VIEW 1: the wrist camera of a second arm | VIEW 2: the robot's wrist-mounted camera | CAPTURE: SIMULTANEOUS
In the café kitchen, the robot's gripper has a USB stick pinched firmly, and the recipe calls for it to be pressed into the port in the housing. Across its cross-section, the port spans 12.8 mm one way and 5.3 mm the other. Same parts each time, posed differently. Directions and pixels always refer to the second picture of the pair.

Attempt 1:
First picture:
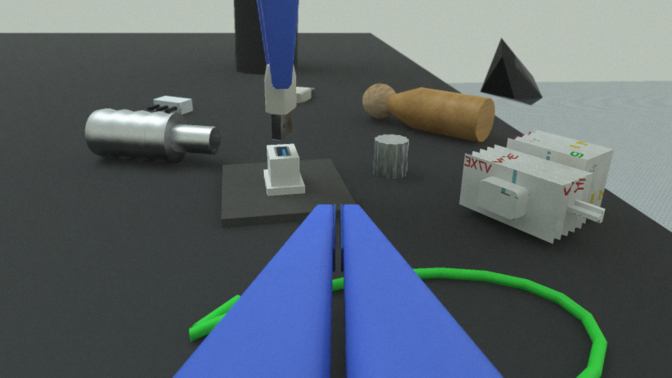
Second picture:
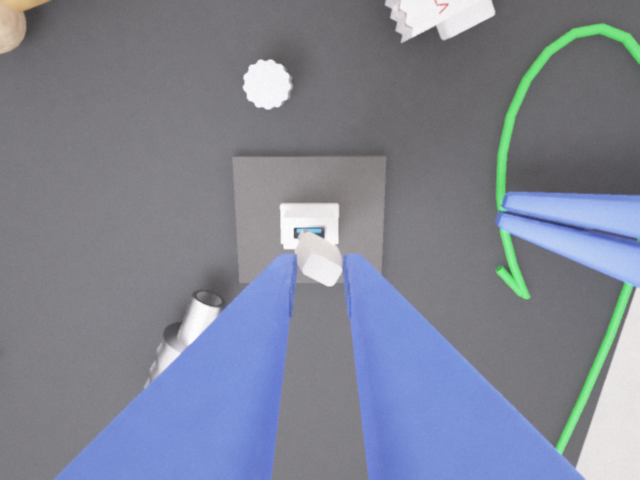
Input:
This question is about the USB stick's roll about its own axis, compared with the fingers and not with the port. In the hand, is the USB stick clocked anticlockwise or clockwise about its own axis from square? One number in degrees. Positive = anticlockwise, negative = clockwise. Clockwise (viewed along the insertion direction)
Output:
-30
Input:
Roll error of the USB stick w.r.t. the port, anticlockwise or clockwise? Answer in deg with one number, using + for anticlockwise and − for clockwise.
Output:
-30
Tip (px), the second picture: (313, 239)
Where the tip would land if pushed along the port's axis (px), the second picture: (314, 233)
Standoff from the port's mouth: 8.2 mm

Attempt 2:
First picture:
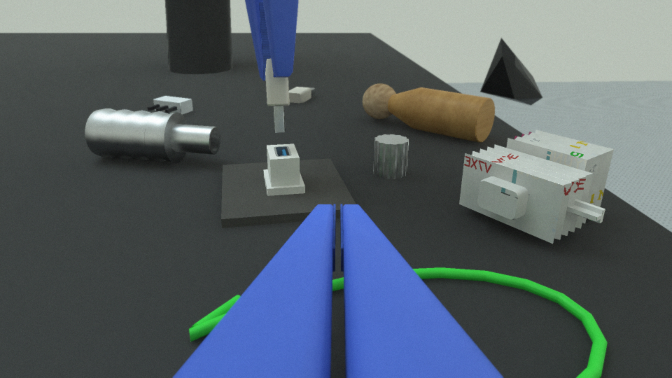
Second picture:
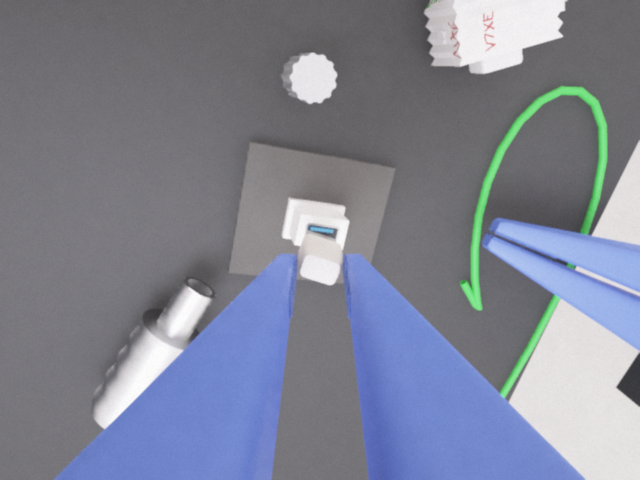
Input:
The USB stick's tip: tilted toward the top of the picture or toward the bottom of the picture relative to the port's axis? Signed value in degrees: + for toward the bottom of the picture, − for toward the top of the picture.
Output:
3
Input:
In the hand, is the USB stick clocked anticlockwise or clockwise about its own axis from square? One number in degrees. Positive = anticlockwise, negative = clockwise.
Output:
-19
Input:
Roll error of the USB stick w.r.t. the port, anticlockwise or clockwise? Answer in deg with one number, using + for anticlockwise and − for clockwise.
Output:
-7
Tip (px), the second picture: (320, 239)
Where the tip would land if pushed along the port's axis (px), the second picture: (314, 232)
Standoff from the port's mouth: 8.2 mm

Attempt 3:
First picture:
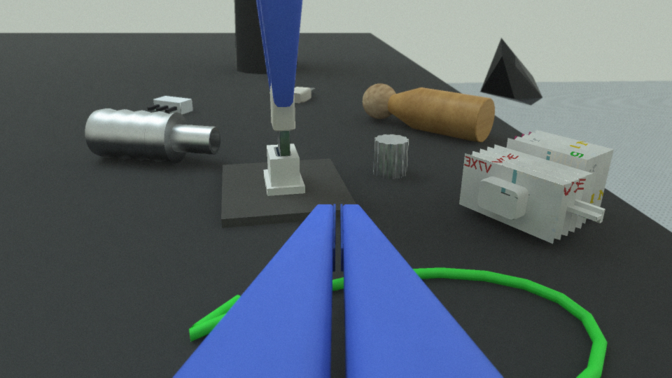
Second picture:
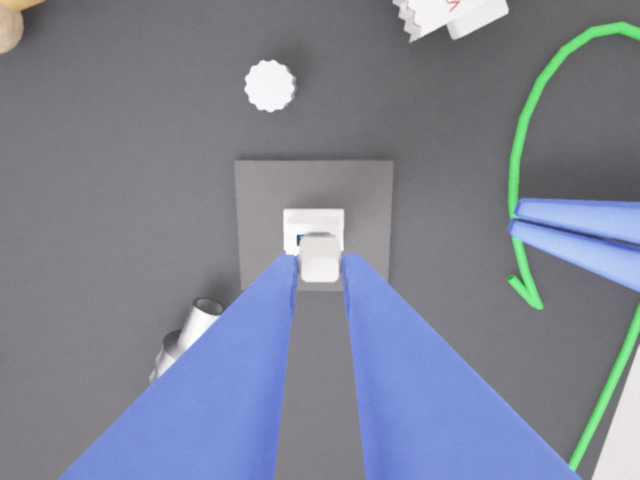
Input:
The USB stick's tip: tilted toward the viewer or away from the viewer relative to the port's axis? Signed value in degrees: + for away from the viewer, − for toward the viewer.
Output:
0
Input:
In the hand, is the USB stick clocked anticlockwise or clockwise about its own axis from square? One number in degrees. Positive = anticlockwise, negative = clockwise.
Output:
0
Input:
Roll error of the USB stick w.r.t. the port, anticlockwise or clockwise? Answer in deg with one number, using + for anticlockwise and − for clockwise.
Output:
0
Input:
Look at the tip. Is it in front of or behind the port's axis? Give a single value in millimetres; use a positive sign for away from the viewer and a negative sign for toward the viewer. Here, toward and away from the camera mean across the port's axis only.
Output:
-0.7
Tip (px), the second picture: (319, 239)
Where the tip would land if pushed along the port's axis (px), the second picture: (320, 239)
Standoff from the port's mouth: 0.6 mm
